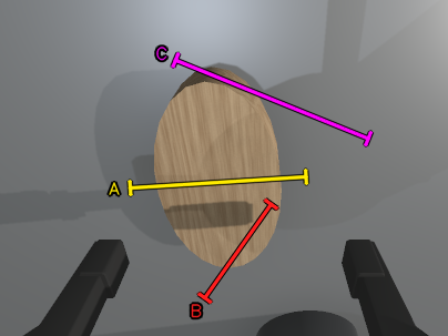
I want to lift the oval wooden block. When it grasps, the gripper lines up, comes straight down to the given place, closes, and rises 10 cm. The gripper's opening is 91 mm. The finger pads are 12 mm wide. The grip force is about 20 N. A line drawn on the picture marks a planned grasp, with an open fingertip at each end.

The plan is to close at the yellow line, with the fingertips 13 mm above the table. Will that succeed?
Yes
